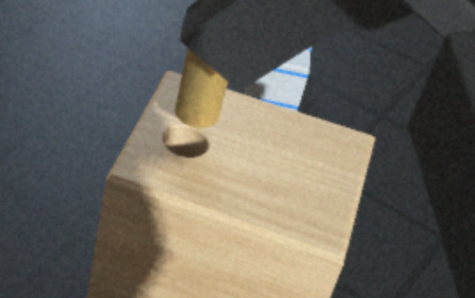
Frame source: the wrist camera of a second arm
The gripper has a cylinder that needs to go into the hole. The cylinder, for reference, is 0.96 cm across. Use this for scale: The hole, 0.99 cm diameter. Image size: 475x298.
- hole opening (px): (185, 140)
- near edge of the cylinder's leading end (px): (193, 127)
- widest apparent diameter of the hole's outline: 46 px
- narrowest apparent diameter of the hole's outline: 30 px
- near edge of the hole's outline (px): (182, 155)
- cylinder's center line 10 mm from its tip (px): (203, 81)
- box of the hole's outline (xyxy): [163, 125, 208, 156]
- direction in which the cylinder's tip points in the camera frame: [-0.06, 0.76, 0.65]
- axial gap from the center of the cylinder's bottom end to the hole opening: 4.8 mm
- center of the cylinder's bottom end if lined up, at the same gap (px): (189, 124)
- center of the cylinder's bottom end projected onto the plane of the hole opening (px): (192, 132)
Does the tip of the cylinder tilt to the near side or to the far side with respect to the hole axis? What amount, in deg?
far side, 2°
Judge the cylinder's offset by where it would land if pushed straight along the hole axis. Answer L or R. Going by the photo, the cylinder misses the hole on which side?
R
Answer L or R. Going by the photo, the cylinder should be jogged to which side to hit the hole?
L
